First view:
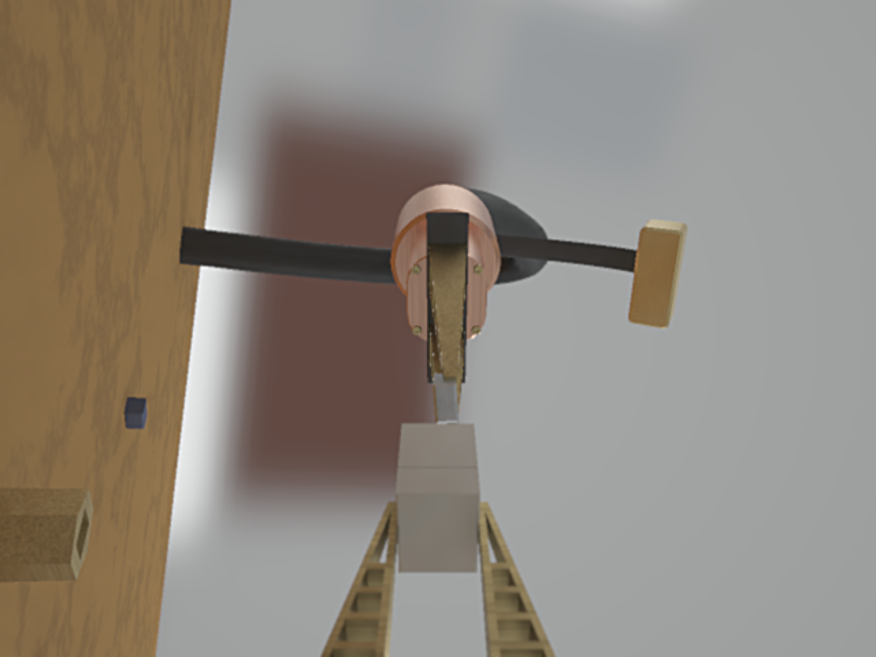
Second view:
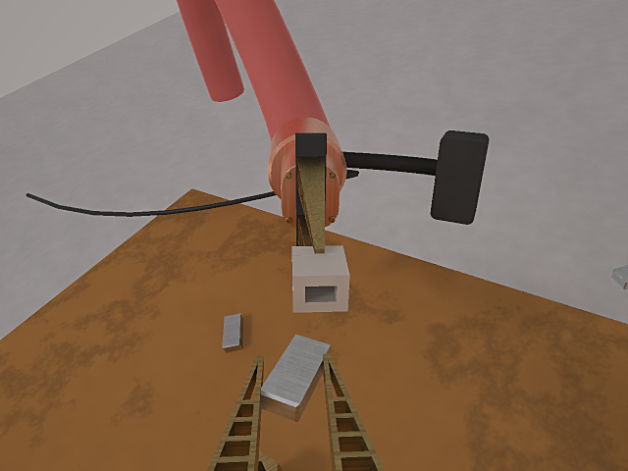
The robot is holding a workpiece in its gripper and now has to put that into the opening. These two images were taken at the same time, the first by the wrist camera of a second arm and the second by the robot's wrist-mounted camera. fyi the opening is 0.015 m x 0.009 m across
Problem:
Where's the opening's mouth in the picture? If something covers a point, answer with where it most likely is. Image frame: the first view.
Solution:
[437, 461]

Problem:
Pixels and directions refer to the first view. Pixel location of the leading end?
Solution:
[445, 403]

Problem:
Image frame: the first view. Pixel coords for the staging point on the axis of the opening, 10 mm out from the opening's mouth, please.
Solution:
[437, 440]

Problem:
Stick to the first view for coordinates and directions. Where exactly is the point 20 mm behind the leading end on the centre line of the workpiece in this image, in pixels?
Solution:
[445, 395]

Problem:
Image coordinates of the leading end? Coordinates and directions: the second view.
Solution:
[313, 346]

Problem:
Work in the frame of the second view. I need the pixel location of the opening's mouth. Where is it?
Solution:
[320, 294]

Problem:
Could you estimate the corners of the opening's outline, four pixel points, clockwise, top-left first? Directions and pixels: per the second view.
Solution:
[305, 286], [337, 285], [336, 301], [305, 302]

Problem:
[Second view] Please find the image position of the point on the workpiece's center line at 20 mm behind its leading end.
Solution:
[293, 381]

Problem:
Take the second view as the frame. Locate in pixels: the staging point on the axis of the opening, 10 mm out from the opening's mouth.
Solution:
[322, 306]

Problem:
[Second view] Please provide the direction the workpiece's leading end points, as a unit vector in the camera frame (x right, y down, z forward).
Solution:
[0.35, -0.41, 0.84]

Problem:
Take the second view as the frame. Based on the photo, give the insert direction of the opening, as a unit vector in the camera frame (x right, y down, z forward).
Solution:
[-0.05, -0.45, 0.89]

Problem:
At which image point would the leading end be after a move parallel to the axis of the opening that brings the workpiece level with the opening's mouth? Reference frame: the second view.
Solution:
[308, 289]

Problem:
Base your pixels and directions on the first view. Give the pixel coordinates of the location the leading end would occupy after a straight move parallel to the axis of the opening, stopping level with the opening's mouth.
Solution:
[447, 476]

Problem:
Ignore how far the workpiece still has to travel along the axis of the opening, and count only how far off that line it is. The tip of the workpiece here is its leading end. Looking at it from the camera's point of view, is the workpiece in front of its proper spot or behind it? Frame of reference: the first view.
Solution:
behind

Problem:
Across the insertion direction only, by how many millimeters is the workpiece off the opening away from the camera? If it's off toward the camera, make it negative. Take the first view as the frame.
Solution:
+5.8 mm

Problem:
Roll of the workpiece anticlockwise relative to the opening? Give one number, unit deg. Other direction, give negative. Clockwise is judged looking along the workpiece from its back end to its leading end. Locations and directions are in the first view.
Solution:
-4

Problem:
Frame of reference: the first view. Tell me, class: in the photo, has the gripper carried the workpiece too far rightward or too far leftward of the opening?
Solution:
It has carried it too far rightward.

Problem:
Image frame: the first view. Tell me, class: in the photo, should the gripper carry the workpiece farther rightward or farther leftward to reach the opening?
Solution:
It should carry it farther leftward.

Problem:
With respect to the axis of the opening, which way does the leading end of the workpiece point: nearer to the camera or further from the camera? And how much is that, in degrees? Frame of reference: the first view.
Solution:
Nearer, 23°

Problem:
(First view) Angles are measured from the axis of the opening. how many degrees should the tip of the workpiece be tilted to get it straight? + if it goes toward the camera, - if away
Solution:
-23°

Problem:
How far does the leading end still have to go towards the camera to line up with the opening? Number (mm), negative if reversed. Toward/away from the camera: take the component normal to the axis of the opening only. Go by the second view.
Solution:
-3.3

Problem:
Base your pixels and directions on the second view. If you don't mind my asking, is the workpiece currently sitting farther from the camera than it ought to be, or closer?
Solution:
closer

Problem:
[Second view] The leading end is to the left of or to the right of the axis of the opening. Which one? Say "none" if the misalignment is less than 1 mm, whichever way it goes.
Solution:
Left

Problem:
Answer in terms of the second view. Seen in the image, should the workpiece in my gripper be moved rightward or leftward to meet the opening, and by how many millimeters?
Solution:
Rightward, 5.5 mm
